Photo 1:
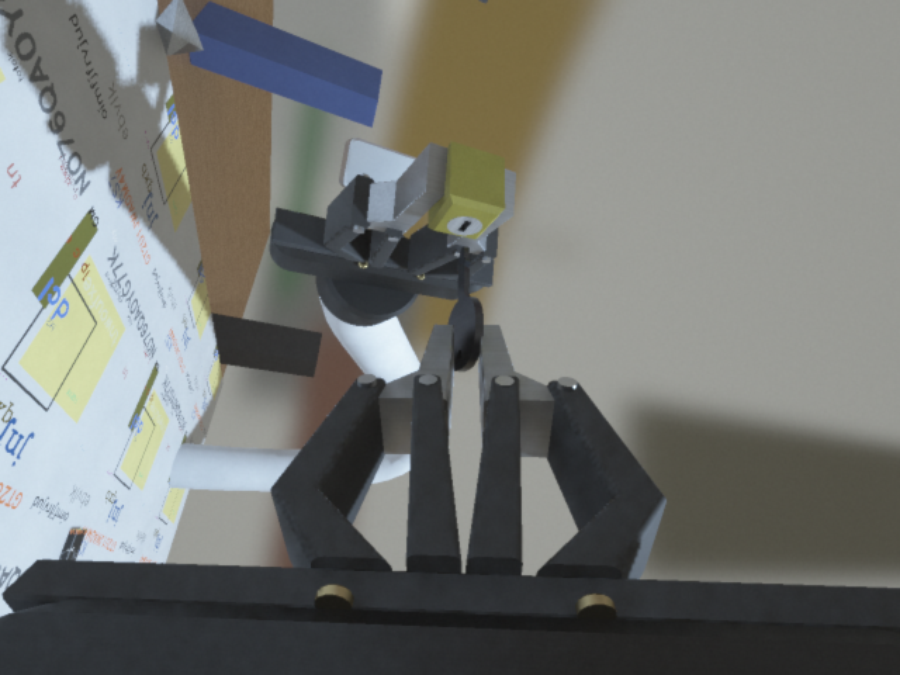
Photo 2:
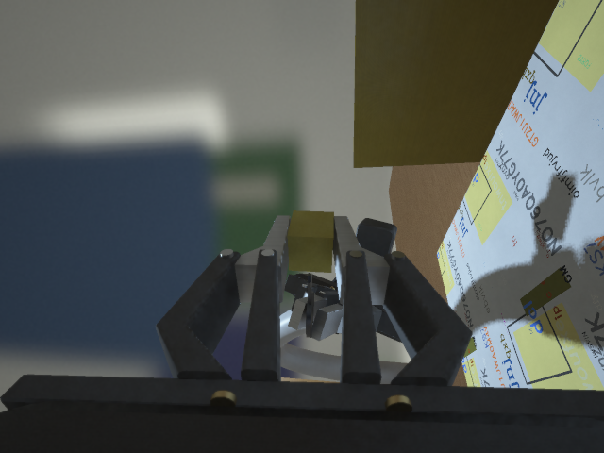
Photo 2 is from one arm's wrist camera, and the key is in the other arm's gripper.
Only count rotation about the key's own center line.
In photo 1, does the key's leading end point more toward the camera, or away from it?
Away

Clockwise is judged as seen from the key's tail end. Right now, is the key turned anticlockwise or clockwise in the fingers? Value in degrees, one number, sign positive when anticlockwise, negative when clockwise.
-23.9

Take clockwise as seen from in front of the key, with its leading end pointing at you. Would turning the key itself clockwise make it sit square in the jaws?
Yes

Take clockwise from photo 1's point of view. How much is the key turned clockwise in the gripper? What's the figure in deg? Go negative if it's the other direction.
23.9
